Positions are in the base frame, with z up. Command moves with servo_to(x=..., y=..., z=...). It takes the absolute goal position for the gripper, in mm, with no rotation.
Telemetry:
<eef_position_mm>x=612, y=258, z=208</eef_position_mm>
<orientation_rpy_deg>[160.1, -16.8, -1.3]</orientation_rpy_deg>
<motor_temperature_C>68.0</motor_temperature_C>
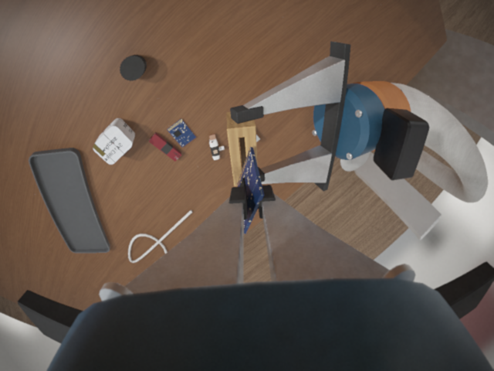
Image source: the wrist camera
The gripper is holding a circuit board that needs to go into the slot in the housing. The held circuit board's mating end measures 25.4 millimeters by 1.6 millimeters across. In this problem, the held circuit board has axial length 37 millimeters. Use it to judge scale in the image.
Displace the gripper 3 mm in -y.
servo_to(x=612, y=255, z=208)
